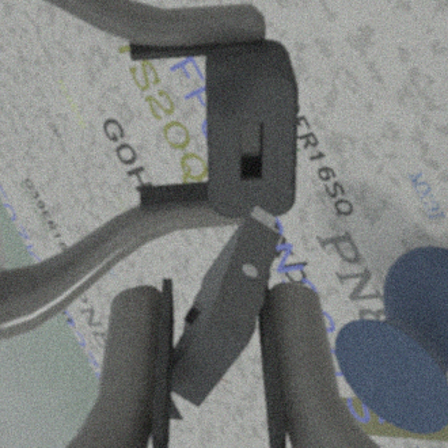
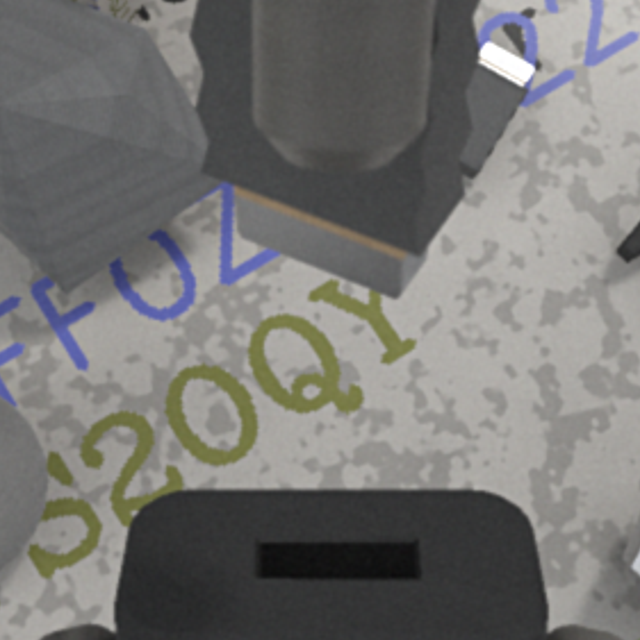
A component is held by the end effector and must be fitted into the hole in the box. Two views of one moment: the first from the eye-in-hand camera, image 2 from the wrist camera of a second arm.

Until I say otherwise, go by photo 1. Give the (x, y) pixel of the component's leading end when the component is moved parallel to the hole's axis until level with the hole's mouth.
[240, 150]

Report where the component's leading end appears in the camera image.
[248, 235]

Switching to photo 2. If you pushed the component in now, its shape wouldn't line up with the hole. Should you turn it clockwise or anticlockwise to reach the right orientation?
Turn it anticlockwise.

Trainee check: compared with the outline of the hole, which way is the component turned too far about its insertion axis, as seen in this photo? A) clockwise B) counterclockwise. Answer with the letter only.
A

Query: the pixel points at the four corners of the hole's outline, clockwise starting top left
[260, 539], [414, 539], [417, 576], [257, 576]

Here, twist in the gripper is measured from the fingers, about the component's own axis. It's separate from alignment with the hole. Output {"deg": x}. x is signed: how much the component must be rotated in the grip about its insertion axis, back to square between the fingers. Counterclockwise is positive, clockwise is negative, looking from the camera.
{"deg": 29}

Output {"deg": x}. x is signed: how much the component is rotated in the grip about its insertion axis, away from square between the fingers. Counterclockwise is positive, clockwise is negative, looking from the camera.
{"deg": -29}

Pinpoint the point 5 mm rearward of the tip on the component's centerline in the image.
[331, 188]

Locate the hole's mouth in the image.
[337, 557]

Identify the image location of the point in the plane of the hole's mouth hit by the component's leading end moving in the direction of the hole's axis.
[331, 577]

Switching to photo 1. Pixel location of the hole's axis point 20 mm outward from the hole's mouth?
[259, 213]

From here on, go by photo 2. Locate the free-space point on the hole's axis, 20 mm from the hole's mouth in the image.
[337, 324]

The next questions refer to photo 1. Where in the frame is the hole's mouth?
[251, 151]

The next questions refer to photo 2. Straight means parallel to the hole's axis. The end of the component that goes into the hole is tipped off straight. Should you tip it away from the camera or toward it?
toward

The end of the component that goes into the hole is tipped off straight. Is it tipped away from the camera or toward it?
away

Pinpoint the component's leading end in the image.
[331, 251]

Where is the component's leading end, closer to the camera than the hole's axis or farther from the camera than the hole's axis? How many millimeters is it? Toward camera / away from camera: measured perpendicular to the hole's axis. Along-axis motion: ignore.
closer, 2 mm

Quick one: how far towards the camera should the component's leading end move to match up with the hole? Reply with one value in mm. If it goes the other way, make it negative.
-2

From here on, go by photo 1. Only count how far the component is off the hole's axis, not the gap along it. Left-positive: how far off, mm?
2 mm

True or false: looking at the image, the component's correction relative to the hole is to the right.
True
